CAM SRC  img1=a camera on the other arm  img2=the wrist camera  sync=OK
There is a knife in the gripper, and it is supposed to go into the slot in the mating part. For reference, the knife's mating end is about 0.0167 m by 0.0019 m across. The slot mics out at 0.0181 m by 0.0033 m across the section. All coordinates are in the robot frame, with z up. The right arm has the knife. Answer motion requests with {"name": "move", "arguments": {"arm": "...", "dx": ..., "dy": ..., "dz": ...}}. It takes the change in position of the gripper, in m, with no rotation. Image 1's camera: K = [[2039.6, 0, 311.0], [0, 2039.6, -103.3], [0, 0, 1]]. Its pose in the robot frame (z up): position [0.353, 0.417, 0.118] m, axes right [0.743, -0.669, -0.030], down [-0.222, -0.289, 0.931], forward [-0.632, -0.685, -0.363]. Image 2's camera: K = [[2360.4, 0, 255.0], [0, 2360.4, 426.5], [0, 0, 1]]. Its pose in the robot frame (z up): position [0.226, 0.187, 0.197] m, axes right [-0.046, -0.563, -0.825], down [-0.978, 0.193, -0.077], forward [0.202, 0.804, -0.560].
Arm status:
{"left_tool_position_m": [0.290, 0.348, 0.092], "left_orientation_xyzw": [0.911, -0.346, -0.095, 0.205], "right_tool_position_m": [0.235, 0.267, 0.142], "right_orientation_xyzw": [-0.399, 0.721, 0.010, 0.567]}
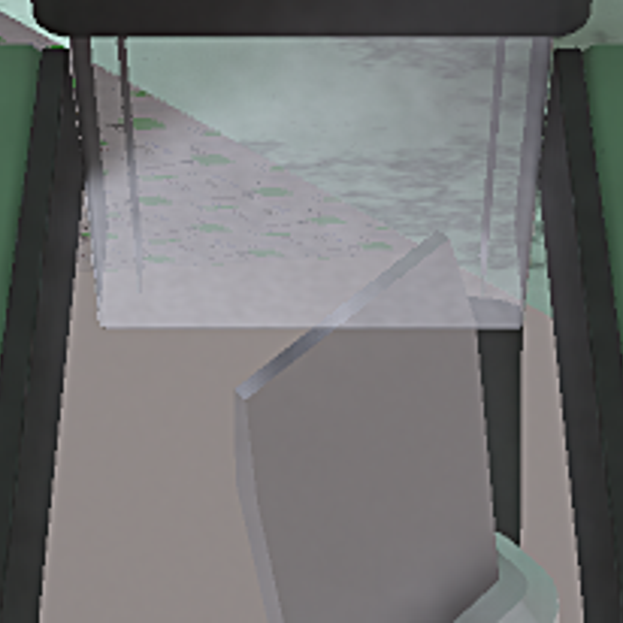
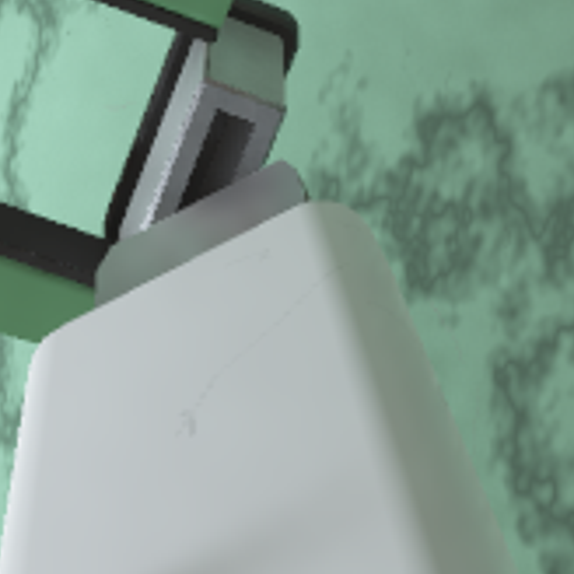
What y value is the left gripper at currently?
0.348

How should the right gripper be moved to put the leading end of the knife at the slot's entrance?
{"name": "move", "arguments": {"arm": "right", "dx": 0.000, "dy": 0.003, "dz": -0.001}}
